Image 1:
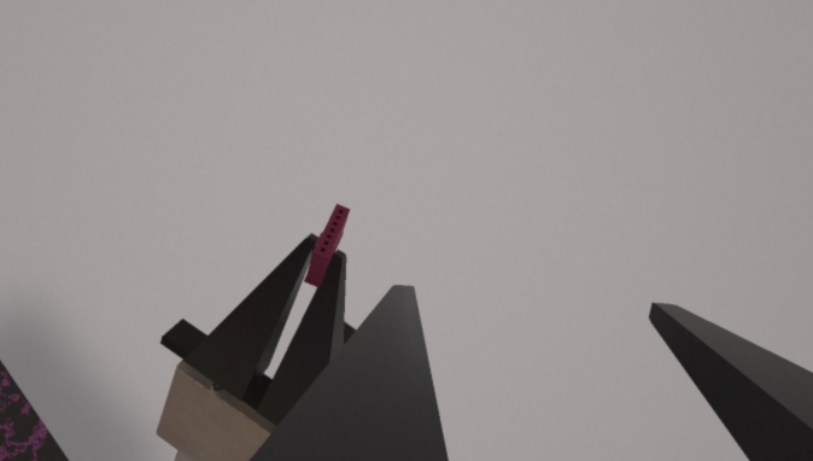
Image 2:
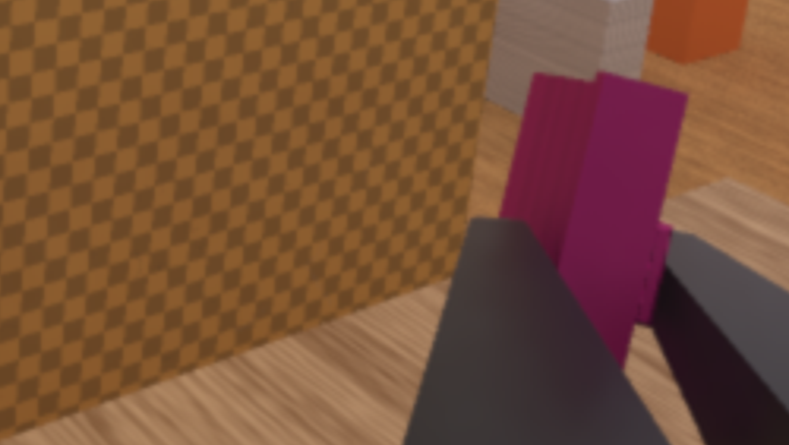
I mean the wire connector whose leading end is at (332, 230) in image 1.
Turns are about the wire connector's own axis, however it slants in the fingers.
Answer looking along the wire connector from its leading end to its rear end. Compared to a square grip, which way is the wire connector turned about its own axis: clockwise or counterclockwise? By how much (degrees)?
Counterclockwise, 10.8 degrees
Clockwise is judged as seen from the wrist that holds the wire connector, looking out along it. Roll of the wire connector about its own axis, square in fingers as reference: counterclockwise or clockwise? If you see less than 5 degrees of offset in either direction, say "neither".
Clockwise
